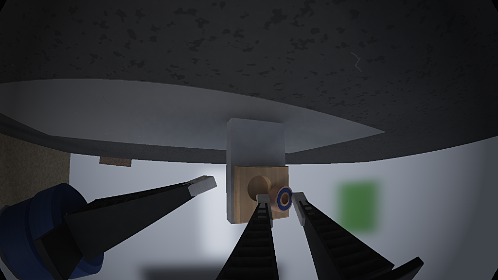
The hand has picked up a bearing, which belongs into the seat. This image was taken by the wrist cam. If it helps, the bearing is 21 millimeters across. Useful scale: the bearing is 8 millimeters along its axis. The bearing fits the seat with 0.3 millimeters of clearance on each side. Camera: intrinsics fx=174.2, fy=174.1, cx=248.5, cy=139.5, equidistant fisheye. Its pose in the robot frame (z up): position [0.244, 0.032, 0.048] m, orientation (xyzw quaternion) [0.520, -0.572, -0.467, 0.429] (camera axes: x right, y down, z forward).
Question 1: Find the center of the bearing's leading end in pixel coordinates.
[277, 198]
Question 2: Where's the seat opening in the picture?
[260, 188]
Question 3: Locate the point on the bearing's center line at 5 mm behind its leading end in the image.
[282, 198]
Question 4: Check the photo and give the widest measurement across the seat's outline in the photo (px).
27 px
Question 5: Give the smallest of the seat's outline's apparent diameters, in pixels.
24 px
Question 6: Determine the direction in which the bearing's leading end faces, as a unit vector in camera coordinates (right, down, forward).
[-0.61, 0.14, 0.78]
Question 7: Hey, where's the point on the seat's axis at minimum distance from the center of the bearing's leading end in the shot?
[264, 189]
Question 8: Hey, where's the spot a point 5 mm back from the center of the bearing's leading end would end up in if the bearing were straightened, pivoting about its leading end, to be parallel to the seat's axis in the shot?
[281, 199]
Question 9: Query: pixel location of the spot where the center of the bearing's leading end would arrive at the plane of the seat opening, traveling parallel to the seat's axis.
[273, 197]
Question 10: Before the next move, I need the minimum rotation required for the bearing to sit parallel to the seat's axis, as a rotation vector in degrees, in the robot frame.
[0, 1, 17]
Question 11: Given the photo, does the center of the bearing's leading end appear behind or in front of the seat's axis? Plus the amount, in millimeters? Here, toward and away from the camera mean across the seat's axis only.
behind, 13.4 mm
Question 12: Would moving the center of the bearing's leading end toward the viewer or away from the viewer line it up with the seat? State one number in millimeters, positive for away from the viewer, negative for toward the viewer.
-13.4
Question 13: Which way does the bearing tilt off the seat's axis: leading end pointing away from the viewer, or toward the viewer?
toward
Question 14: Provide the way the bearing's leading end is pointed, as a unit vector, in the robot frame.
[-0.73, 0.68, -0.02]
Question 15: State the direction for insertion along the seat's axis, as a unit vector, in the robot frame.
[-0.90, 0.44, 0.00]
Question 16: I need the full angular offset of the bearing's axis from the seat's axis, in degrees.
17 degrees
